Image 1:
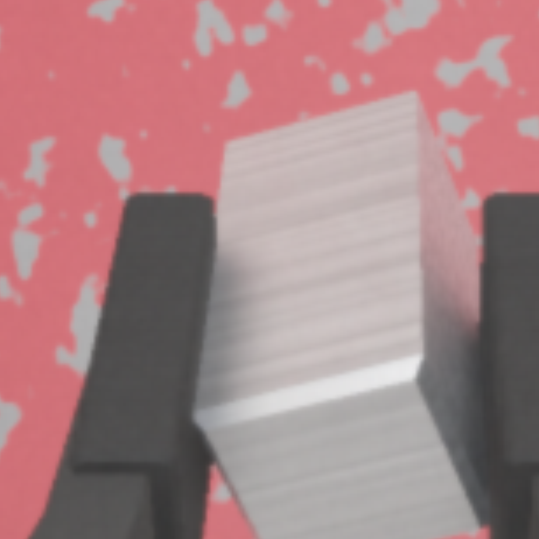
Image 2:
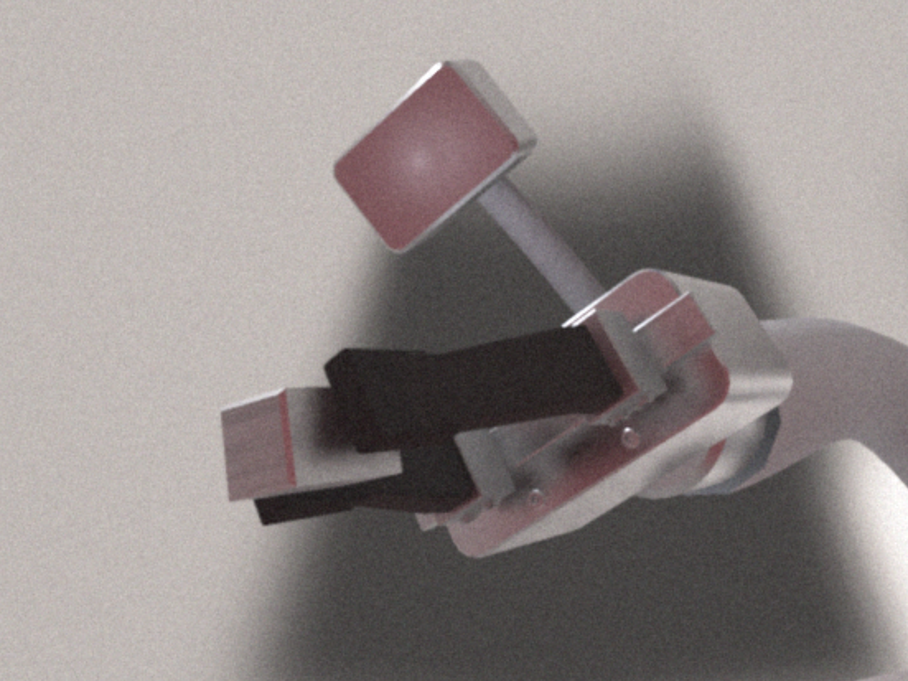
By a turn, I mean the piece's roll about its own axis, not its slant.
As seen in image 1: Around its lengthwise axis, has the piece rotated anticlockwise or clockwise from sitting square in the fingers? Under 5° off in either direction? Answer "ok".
anticlockwise
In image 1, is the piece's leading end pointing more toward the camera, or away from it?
away
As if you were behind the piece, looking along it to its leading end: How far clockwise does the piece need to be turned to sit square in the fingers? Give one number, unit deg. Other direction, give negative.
19
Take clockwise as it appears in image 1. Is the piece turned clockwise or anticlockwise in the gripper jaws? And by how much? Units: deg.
anticlockwise, 19°
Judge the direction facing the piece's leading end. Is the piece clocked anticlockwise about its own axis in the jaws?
no
